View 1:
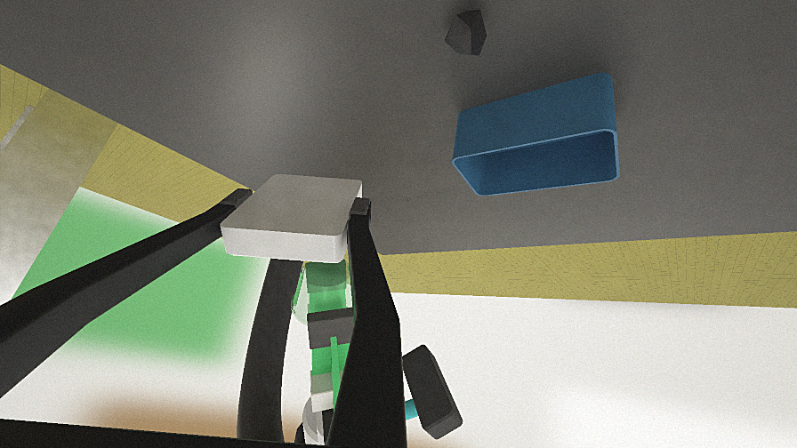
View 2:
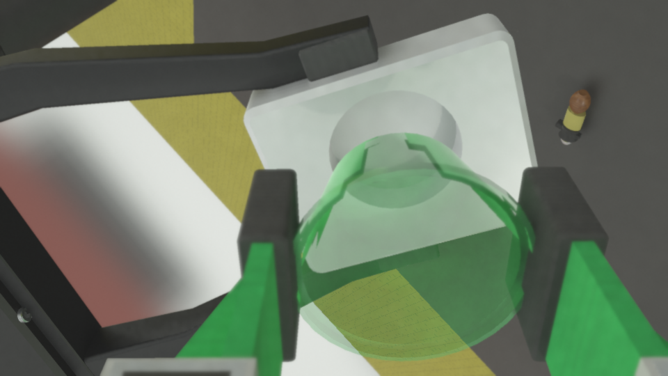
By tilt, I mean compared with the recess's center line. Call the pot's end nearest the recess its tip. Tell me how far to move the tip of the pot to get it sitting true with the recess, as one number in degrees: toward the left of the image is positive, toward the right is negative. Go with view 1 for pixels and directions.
1.9°
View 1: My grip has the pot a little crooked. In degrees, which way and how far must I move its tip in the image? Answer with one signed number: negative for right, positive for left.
1.9°
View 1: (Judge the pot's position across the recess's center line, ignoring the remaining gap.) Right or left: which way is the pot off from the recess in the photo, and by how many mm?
Right, 5.7 mm
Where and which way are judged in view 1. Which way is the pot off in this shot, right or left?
It's off to the right.
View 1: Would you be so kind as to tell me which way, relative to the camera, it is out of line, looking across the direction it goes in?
Toward the camera
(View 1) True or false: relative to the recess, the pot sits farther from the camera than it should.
False
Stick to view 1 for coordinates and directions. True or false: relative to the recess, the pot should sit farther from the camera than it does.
True
